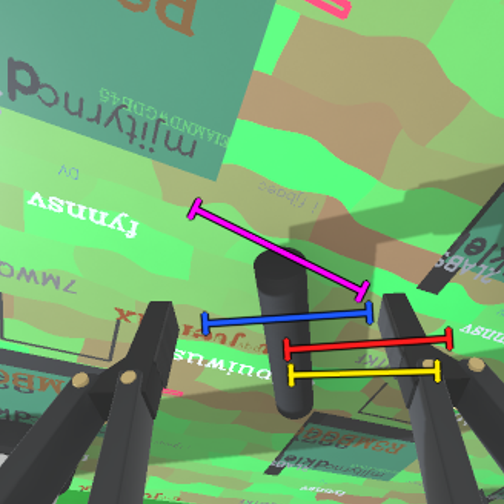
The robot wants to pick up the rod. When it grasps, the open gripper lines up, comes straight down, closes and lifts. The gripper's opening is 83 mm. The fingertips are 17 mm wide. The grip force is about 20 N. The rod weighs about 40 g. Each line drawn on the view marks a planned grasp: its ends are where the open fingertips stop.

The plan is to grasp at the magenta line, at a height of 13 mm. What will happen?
It slips out as the fingers close.
